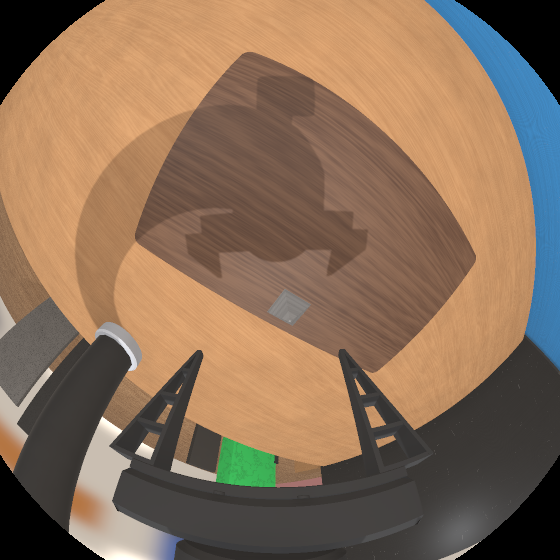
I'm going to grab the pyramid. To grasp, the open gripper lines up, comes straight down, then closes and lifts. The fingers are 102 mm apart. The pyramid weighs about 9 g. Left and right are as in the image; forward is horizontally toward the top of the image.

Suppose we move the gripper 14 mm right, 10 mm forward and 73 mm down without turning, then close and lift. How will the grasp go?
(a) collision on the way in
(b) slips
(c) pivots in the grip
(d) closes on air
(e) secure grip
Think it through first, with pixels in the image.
Open fingertips: (235, 296) and (336, 293)
Their height above the table: 10 mm
Way in: clear.
Between the pads: nothing. They close 5 mm to the side of it.
Answer: d
